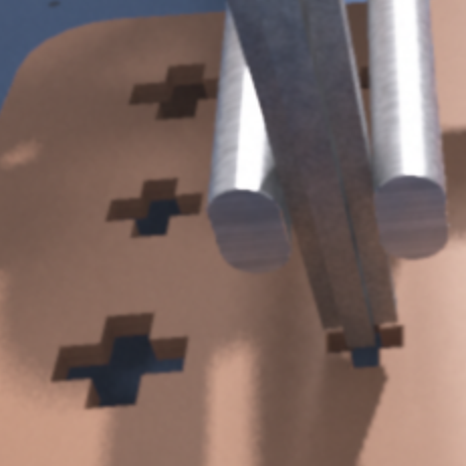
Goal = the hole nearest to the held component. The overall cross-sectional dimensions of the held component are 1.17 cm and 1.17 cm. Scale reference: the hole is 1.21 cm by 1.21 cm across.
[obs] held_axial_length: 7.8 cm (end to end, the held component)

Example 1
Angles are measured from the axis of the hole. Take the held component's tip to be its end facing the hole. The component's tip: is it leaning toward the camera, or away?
away

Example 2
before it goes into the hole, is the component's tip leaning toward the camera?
no

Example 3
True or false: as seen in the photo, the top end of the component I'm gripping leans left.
True

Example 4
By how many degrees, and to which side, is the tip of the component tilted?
1.7° to the right

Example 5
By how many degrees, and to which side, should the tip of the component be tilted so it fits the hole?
1.7° to the left
